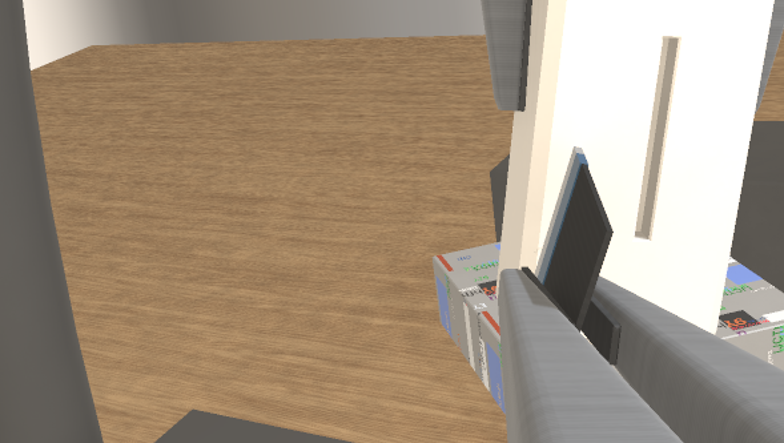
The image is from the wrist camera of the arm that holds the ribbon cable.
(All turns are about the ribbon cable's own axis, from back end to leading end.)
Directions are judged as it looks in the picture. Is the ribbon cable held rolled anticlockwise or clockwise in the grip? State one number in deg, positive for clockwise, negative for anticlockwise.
10
